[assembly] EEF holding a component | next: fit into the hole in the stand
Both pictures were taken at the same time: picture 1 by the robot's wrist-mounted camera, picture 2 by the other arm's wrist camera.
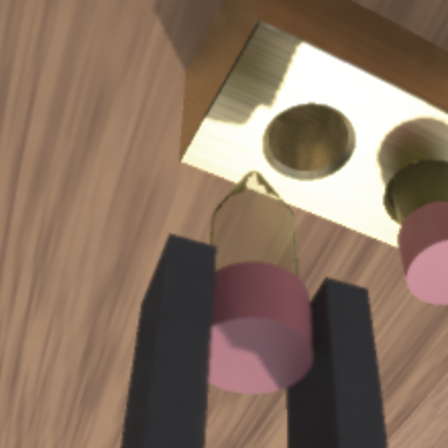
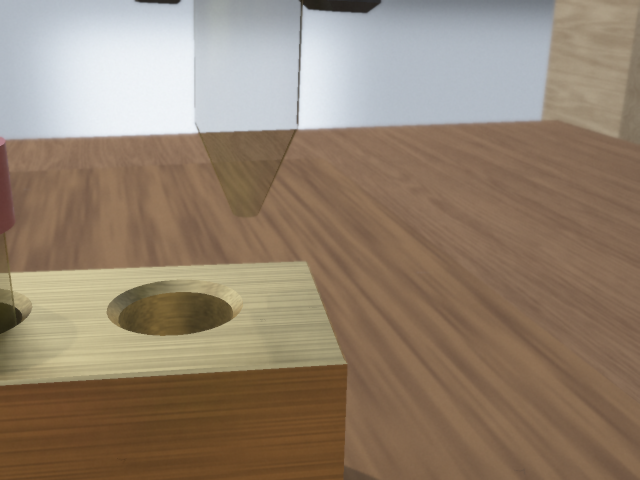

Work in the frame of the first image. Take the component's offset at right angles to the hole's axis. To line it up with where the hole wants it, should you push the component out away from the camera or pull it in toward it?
Push out
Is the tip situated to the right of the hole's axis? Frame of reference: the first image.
no
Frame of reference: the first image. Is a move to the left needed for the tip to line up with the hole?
no
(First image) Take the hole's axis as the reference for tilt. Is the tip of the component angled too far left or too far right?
Too far right
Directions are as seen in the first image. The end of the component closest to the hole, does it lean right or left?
It leans right.
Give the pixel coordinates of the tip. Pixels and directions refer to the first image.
(253, 178)
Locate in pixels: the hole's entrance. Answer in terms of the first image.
(309, 143)
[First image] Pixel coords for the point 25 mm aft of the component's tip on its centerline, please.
(253, 245)
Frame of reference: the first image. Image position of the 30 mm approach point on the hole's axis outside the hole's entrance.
(320, 214)
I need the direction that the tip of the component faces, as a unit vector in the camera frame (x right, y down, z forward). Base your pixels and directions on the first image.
[0.04, -0.70, 0.72]
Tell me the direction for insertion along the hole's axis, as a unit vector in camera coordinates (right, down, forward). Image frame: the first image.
[0.01, -0.69, 0.72]
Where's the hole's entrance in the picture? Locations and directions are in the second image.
(176, 305)
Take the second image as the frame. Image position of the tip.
(245, 213)
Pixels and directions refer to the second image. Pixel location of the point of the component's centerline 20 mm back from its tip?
(247, 113)
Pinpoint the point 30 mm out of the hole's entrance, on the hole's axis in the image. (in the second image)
(168, 153)
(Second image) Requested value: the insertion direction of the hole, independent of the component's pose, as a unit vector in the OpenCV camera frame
[-0.02, 0.94, 0.33]
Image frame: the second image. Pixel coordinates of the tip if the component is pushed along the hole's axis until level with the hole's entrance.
(246, 288)
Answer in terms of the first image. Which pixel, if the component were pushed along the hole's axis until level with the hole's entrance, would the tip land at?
(251, 142)
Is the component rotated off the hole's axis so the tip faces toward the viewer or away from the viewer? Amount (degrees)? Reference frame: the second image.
1° toward
